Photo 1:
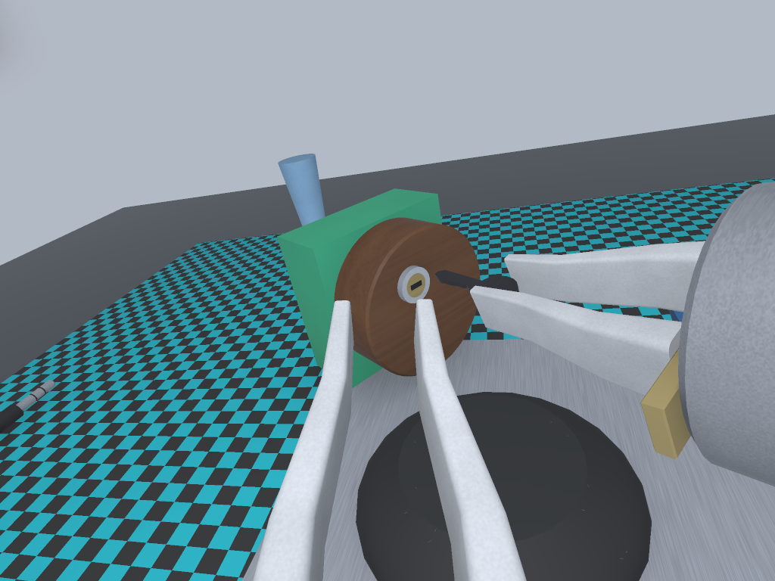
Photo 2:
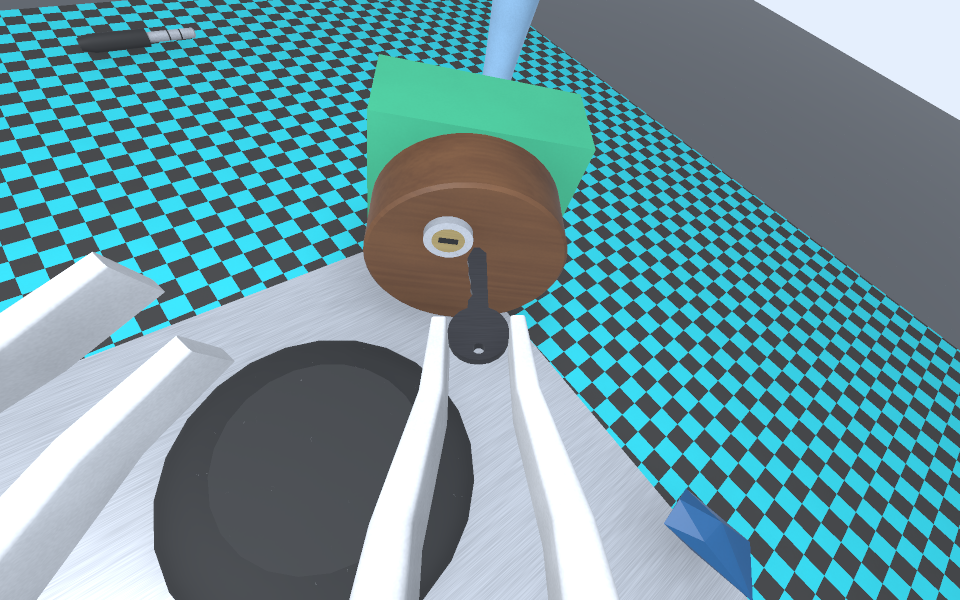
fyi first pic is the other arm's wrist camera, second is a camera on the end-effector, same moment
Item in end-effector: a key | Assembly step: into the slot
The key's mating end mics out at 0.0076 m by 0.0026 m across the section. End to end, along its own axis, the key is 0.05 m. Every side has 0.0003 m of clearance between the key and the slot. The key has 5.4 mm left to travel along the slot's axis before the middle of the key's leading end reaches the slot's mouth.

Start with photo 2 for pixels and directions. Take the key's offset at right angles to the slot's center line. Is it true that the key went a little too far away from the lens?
No

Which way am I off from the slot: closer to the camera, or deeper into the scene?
Closer to the camera.

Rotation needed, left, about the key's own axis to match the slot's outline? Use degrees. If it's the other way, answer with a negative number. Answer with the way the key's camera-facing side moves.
-12

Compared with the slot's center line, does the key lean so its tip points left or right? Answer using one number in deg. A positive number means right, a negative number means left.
0
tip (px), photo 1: (437,274)
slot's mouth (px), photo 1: (416,285)
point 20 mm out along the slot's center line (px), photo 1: (442,294)
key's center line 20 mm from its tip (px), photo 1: (465,283)
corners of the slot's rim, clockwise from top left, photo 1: (410,285), (421,279), (422,284), (411,291)
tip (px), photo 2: (476,249)
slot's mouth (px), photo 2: (448,241)
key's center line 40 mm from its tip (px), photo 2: (478,336)
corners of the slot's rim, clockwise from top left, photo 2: (438,237), (458,239), (457,244), (437,242)
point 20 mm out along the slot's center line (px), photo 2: (447,280)
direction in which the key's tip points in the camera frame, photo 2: [-0.02, -0.83, 0.56]
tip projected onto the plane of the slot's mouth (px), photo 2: (476,239)
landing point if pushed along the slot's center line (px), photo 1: (430,272)
